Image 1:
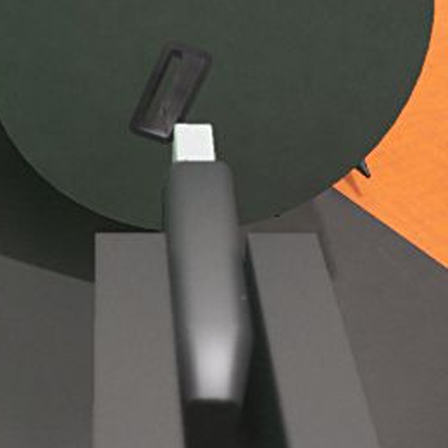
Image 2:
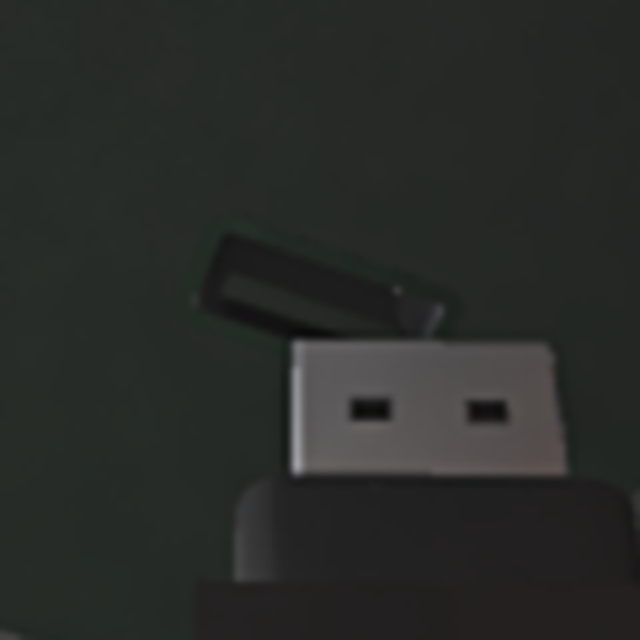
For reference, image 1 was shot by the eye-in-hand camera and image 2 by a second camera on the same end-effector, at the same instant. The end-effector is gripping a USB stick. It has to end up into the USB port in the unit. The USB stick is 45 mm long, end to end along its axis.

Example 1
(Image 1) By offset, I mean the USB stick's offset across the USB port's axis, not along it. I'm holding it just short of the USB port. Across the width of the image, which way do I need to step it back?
To the left.
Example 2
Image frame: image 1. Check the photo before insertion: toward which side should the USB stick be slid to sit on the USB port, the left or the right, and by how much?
The left, 1.5 mm
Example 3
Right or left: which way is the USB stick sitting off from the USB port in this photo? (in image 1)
right
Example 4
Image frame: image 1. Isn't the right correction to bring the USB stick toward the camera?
Yes
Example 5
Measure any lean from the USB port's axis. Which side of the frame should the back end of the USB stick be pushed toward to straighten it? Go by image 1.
Right
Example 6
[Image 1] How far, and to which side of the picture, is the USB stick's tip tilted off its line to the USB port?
1.9° to the right
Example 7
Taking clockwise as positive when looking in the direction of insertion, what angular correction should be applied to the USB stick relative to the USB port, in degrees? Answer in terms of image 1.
20.4°
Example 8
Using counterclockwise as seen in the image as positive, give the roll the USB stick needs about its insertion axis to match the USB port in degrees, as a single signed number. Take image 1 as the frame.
-20.4
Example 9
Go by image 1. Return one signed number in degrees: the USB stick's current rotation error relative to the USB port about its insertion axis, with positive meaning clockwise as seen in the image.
-20.4
